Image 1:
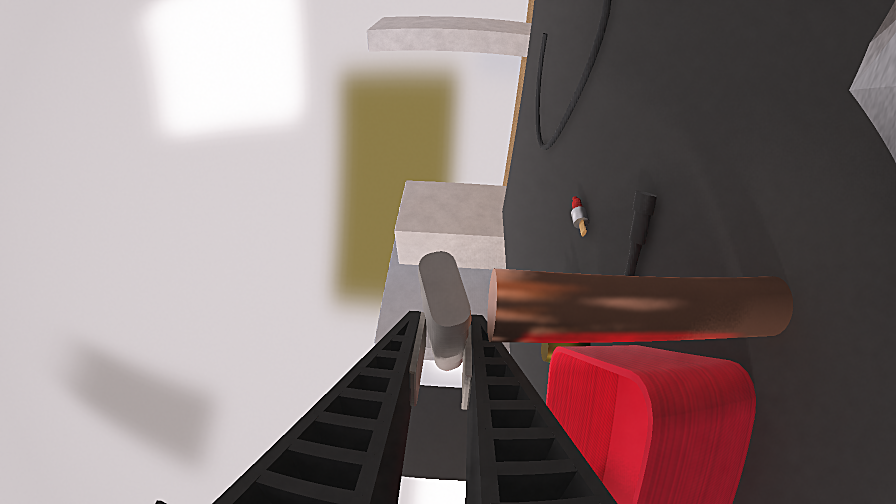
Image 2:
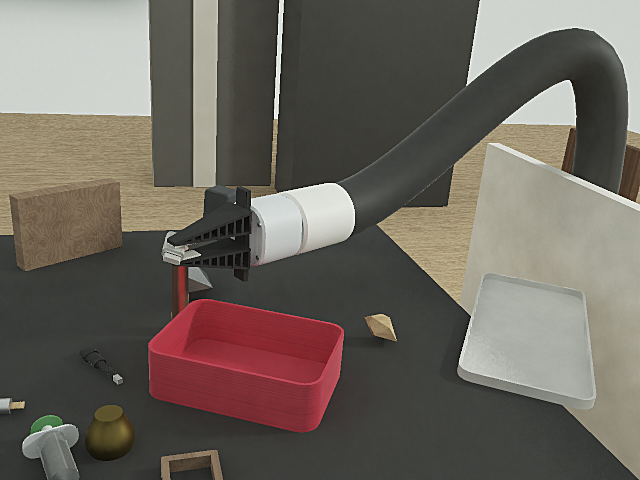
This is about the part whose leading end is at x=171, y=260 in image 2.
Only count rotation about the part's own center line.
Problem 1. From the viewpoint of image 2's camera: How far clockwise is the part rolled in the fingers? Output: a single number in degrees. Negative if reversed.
19
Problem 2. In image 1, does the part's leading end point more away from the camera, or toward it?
Away
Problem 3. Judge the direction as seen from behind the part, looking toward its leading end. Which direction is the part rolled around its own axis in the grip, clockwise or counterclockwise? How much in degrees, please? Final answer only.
Counterclockwise, 19°
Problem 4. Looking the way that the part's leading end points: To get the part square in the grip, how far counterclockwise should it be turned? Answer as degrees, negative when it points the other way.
-19
